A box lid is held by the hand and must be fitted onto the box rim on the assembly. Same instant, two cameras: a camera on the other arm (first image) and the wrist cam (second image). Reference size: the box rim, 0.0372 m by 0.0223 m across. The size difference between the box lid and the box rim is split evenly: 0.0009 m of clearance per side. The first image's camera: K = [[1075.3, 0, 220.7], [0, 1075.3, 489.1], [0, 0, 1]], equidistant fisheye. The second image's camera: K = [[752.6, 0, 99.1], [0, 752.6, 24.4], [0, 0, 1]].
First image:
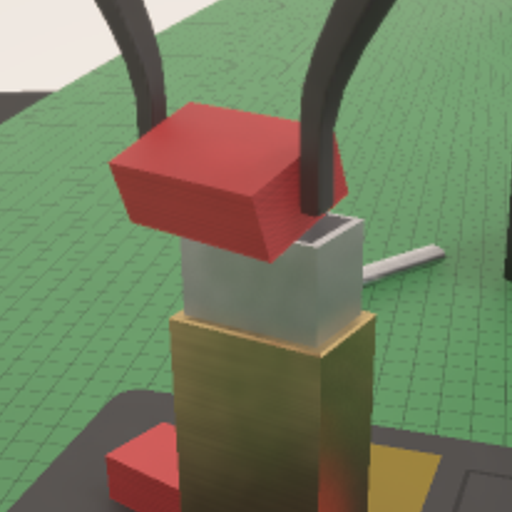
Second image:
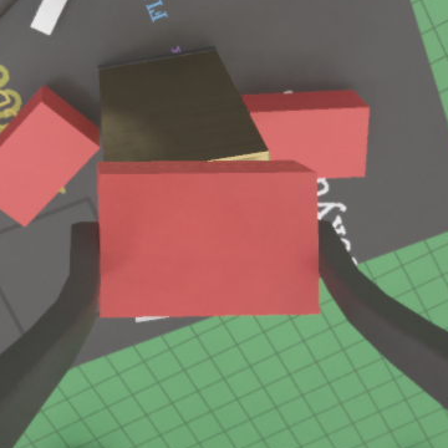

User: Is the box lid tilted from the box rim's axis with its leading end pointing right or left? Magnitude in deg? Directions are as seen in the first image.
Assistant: right, 13°
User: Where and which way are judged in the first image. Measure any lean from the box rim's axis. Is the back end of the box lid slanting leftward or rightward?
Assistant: It slants leftward.
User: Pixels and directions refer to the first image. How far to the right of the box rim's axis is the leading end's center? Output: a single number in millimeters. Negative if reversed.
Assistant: -7.7
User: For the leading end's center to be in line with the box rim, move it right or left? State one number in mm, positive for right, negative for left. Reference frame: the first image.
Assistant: +7.7
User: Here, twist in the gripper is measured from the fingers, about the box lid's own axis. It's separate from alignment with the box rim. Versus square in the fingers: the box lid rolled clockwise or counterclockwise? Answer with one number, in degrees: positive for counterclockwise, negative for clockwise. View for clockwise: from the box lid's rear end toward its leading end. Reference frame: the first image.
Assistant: 0
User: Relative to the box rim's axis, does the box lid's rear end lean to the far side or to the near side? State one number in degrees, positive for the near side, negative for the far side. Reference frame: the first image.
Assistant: +14
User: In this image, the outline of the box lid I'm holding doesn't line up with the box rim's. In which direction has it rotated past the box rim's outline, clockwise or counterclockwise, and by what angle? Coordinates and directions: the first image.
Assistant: Clockwise, 10°.
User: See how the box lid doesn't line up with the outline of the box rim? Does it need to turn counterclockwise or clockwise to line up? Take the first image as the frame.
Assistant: counterclockwise
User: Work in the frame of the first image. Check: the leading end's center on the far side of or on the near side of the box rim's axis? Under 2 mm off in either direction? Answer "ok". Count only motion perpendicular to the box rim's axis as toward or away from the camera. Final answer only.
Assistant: near side
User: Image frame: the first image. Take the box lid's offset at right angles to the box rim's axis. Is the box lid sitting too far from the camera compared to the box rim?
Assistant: No
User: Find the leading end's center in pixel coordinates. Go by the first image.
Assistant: (237,208)
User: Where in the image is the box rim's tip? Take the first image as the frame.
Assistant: (271,219)
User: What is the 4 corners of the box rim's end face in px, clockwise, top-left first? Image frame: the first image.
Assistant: (179,220), (231,194), (364,219), (317,247)
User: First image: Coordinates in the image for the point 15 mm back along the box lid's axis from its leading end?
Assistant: (219,151)
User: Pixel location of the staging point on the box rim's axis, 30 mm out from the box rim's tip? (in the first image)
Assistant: (269,95)
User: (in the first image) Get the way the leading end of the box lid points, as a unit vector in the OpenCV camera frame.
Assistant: [0.25, 0.66, 0.71]
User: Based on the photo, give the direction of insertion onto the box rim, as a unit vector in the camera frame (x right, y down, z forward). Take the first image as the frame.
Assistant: [0.03, 0.83, 0.55]
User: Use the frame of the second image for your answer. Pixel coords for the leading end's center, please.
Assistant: (196,224)
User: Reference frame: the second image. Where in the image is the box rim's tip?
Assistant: (209,269)
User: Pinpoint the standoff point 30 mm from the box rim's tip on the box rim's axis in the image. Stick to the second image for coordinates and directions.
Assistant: (234,363)
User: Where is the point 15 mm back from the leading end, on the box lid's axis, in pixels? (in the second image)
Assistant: (208,242)
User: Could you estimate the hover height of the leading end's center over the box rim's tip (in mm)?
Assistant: 8.0 mm
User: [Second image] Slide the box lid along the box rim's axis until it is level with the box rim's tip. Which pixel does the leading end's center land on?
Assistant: (191,205)
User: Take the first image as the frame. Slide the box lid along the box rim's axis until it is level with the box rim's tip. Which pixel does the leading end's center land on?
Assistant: (238,242)
